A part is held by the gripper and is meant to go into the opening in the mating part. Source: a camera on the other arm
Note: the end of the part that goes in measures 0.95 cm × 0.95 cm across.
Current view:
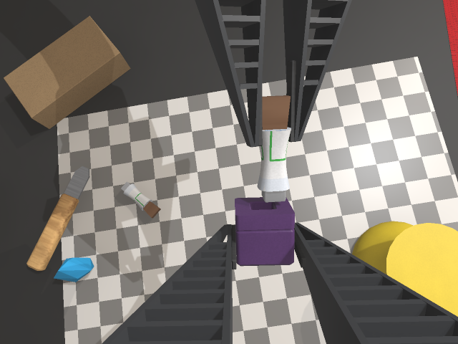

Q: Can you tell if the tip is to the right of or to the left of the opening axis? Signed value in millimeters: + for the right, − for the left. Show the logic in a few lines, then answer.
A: Tip at [273, 198], opening at [262, 205]
Gap along the axis ≈ 2.7 mm
Pushed straight in, it lands at [273, 203]
Its miss has a component of 10.7 px to the right
Scale that way ≈ 2.2 px/mm
Offset = 10.7 / 2.2 = 4.9 mm
Answer: 4.9

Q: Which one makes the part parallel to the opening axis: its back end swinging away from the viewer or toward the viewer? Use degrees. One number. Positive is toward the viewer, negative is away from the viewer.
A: -4

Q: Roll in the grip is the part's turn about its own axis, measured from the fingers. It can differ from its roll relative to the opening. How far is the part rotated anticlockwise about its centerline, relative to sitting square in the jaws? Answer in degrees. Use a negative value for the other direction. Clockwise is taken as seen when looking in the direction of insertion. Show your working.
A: Across its tip, its midline runs from [263, 198] to [283, 197]
Square in the fingers, that would run from [264, 199] to [281, 196]
So it's rolled about 18° clockwise
Answer: -18

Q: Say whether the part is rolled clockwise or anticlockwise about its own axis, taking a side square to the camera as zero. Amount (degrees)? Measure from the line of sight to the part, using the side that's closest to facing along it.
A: Anticlockwise, 11°

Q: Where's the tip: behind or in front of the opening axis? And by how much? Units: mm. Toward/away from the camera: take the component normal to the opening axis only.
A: Behind, 2.3 mm

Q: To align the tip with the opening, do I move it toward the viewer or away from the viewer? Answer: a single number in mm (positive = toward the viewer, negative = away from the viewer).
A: 2.3

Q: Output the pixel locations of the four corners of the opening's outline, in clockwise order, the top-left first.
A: [249, 202], [273, 201], [276, 208], [251, 209]

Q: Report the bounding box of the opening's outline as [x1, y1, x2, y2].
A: [249, 201, 276, 209]

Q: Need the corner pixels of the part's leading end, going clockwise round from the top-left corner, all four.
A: [261, 195], [280, 194], [285, 201], [265, 202]

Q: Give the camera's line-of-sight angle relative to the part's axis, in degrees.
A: 68°

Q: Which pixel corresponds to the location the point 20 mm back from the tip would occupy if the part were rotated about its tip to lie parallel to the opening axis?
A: [273, 154]

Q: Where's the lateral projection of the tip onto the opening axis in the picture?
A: [262, 199]

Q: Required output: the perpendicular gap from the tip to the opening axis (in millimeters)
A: 5.4 mm
